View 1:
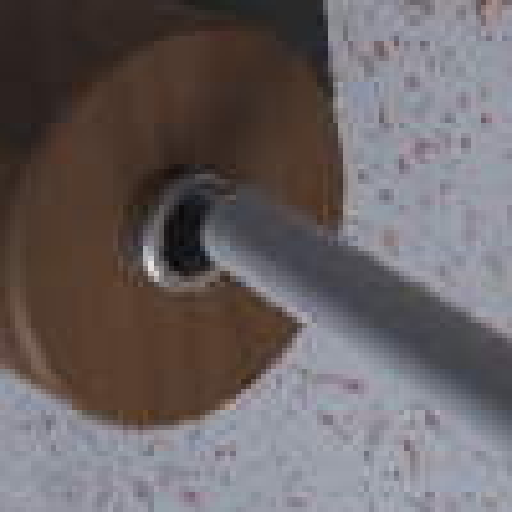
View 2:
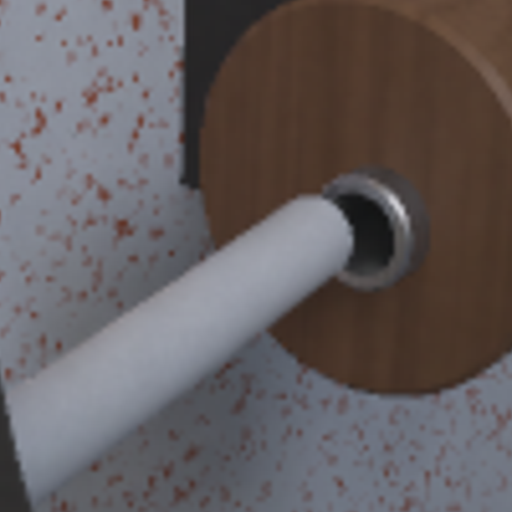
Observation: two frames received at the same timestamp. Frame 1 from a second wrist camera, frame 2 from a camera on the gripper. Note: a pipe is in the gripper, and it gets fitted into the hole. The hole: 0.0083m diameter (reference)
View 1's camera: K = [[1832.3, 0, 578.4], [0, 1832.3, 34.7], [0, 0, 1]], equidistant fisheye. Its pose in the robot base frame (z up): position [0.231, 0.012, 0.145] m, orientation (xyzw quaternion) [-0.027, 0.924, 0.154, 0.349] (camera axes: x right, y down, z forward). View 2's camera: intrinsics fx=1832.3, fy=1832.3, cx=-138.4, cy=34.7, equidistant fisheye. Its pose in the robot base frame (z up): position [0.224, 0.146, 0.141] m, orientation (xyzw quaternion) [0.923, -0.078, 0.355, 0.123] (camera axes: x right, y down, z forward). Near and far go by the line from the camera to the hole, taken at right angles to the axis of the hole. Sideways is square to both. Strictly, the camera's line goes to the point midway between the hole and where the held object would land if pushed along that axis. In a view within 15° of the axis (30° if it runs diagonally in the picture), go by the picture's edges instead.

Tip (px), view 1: (240, 227)
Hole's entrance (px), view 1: (195, 235)
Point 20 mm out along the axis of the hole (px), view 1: (340, 297)
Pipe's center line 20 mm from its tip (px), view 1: (358, 303)
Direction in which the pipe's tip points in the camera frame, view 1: [-0.64, -0.24, 0.73]
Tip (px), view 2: (313, 236)
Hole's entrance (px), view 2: (358, 234)
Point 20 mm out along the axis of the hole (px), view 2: (233, 299)
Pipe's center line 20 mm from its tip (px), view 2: (216, 308)
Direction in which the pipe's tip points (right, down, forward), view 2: [0.61, -0.22, 0.76]
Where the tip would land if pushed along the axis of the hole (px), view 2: (328, 229)
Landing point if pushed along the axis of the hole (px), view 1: (223, 220)

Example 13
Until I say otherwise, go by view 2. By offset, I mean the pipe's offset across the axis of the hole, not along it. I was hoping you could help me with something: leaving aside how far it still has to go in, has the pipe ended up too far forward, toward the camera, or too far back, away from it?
back

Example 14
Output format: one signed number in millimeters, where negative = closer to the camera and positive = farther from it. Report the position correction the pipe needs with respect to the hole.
-2.9

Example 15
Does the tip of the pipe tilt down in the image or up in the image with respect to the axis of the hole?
Up

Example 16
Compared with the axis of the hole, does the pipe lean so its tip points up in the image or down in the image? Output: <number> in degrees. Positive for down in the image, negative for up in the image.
-5.4

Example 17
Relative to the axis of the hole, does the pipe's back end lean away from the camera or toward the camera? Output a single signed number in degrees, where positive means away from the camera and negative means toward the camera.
-8.1

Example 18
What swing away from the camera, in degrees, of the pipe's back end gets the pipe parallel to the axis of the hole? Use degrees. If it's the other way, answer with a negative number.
+8.1
